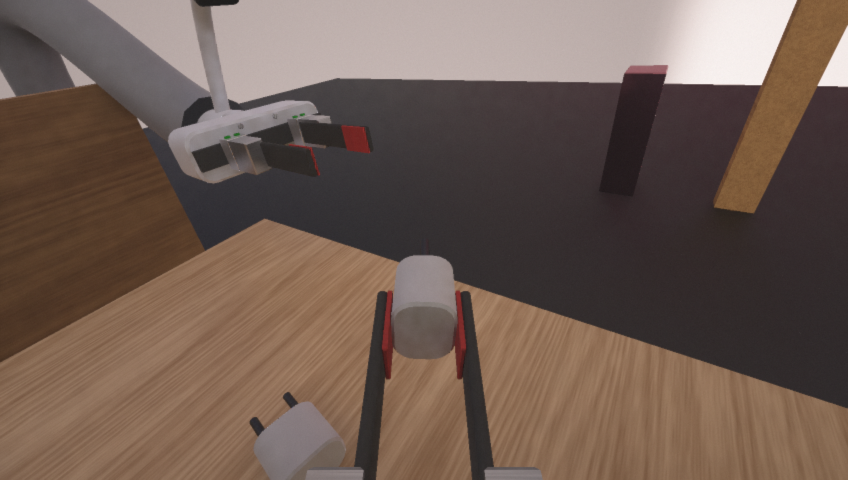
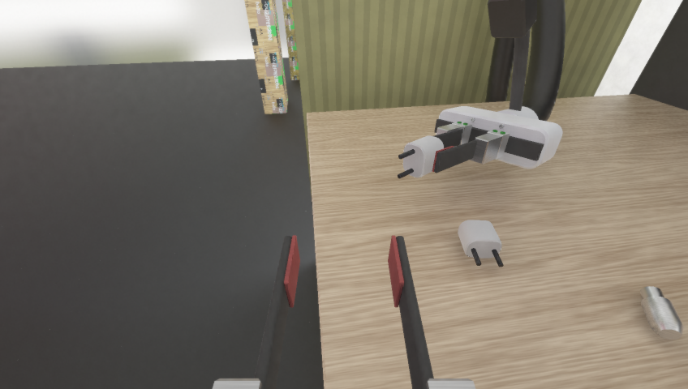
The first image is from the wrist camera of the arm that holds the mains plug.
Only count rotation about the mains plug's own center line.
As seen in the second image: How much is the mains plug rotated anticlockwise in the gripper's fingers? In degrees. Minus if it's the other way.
+1
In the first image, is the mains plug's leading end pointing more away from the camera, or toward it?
away
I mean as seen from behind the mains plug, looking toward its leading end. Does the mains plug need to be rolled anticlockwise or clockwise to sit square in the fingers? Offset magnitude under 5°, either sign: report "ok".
ok
